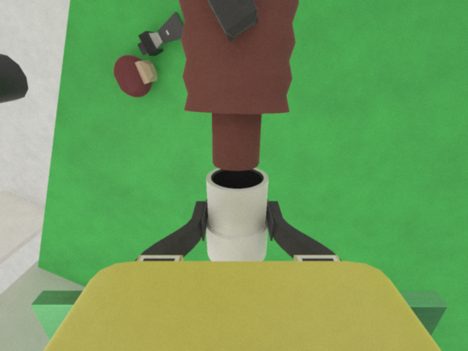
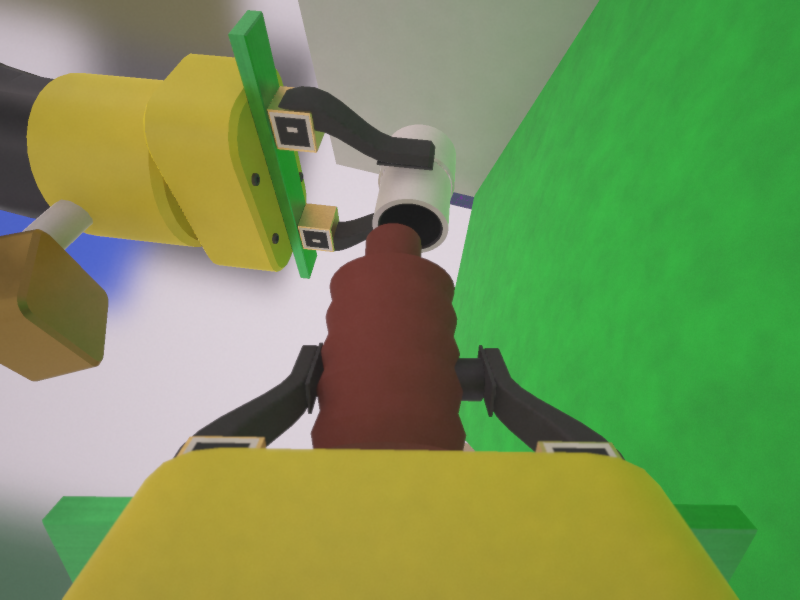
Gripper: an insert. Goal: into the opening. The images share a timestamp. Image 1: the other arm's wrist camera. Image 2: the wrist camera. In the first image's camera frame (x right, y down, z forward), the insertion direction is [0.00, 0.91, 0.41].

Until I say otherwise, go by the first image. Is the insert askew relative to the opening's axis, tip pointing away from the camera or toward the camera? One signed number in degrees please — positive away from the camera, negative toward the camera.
-6.0
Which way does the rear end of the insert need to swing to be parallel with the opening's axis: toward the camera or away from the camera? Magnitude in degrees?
6.0° toward
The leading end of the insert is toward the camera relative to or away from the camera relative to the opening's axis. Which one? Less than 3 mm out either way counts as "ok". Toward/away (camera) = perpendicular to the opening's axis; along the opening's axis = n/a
Toward
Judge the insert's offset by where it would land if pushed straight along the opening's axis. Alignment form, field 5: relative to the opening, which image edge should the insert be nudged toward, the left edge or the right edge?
Right edge
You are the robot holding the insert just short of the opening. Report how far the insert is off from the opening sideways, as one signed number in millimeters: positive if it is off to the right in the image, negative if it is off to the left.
-0.8 mm
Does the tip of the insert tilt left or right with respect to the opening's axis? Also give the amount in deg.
0.9° left
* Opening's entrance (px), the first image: [237, 176]
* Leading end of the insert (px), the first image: [235, 164]
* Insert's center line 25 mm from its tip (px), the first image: [236, 110]
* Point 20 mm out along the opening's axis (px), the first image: [237, 139]
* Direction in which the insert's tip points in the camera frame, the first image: [-0.02, 0.95, 0.31]
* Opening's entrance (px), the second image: [410, 228]
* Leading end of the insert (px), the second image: [393, 241]
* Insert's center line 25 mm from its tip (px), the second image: [392, 292]
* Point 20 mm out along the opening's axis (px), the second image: [405, 264]
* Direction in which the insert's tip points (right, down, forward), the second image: [0.01, -0.84, 0.55]
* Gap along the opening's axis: 9.3 mm
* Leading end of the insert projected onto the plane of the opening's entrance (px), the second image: [396, 225]
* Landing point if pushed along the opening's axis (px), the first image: [235, 181]
